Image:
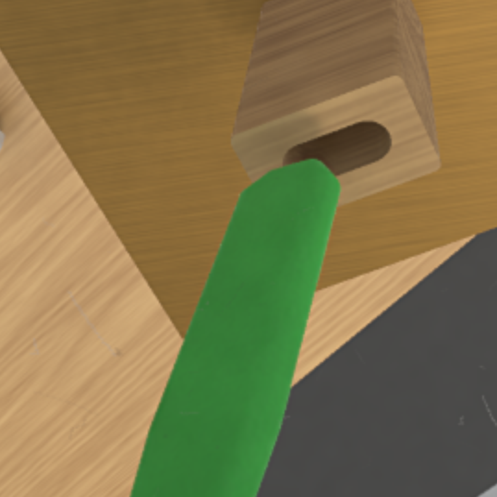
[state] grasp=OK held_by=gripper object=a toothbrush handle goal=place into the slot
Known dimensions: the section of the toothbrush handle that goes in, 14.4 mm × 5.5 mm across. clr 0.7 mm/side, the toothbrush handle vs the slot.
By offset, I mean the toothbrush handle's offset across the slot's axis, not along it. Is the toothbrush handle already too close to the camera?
No
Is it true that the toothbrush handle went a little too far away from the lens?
Yes
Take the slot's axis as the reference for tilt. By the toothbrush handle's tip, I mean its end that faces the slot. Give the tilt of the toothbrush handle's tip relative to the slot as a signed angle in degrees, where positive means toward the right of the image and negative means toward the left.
+8°
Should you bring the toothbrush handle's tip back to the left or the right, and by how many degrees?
The left, 8°
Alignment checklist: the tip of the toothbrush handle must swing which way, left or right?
left
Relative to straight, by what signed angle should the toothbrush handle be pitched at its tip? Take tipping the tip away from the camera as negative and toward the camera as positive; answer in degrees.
-7°
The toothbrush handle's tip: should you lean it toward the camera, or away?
away
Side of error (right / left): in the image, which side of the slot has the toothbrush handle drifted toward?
Left
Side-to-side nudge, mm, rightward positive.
5.3 mm
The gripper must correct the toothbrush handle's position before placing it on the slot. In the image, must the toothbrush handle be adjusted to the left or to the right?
To the right
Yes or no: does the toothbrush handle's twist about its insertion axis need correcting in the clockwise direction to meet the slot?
Yes
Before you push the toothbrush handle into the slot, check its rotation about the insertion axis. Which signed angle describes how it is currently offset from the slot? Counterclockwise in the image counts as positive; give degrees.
+2°
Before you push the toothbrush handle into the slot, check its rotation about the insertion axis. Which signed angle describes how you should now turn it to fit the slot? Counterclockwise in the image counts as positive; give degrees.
-2°
